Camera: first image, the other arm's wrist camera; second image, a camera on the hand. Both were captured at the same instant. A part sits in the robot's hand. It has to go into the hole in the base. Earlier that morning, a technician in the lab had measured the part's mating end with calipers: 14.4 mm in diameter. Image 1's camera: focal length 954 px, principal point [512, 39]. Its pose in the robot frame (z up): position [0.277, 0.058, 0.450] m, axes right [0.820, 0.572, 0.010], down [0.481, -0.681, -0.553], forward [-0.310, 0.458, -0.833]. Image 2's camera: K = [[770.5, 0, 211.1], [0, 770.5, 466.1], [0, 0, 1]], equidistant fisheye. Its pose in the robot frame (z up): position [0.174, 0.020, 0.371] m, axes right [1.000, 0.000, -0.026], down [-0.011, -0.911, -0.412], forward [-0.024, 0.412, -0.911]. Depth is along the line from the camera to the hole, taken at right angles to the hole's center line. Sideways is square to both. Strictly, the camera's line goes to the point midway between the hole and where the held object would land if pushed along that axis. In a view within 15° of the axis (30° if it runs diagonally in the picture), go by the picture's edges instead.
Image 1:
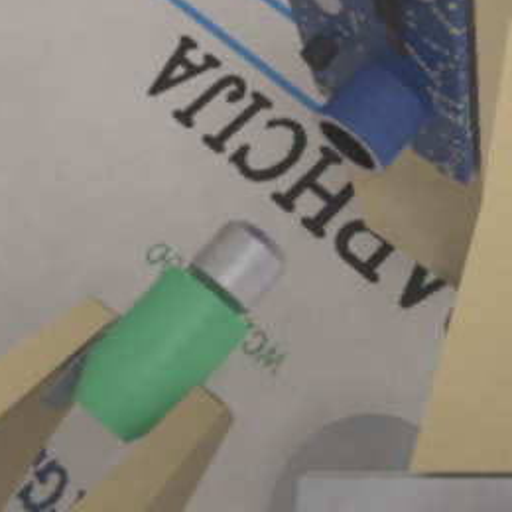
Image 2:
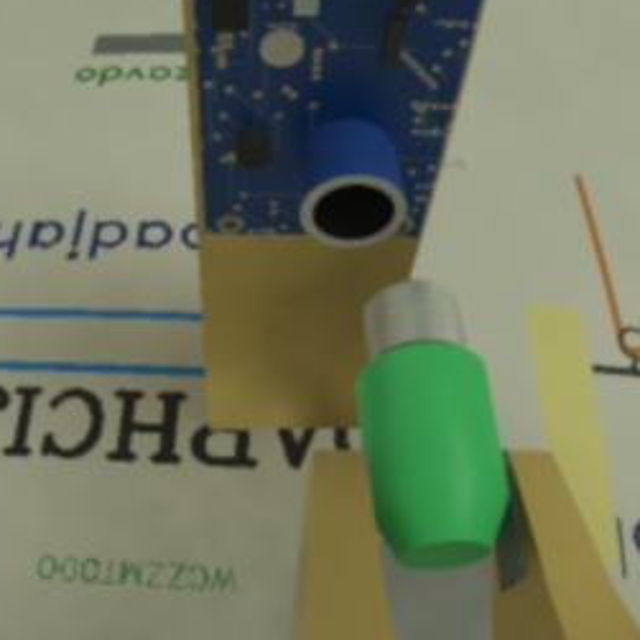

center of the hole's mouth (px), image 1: [347, 145]
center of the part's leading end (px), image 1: [263, 237]
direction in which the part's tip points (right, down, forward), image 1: [0.57, -0.68, 0.46]
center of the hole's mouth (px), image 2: [353, 213]
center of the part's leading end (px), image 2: [408, 299]
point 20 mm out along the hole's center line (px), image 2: [366, 301]
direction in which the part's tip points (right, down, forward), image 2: [0.00, -0.91, 0.41]
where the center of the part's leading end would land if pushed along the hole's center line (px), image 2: [385, 173]
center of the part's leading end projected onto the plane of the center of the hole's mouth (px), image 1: [356, 133]
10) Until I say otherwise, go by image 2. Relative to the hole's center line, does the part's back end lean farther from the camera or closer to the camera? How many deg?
0 degrees
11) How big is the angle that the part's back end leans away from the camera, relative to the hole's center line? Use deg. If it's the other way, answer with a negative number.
0
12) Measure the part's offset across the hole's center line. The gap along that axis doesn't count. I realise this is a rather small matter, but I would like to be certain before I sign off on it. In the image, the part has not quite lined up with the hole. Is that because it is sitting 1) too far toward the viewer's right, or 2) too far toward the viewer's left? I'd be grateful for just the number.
1
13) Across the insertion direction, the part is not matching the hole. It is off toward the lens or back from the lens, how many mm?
Toward the lens, 8.8 mm.
